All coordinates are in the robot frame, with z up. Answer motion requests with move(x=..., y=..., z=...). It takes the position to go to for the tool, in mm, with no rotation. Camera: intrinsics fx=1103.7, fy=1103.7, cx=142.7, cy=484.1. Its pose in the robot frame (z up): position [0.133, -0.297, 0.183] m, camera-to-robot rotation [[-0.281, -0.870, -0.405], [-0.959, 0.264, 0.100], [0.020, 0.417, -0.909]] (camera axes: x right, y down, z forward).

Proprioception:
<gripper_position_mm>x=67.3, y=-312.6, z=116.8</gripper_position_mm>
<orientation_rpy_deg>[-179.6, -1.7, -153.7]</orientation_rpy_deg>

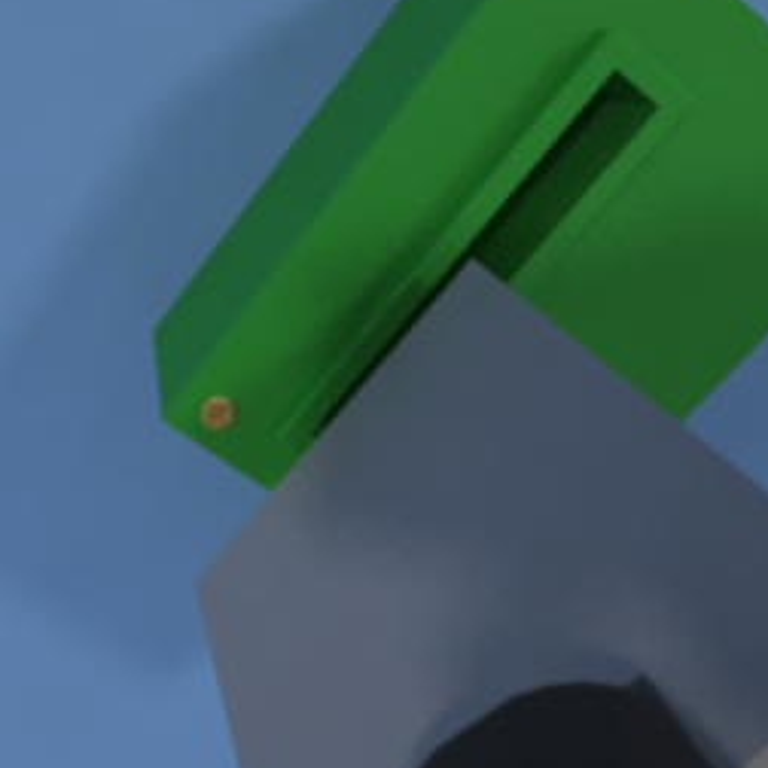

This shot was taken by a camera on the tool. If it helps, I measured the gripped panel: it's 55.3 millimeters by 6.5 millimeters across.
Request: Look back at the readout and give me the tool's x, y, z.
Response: x=67.3, y=-312.6, z=116.8
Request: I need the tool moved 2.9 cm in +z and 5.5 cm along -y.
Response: move(x=67.3, y=-367.6, z=145.8)
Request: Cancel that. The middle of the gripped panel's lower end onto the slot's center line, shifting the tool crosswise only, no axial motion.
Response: move(x=82.3, y=-333.6, z=116.8)
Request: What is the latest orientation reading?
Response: [-179.6, -1.7, -153.7]
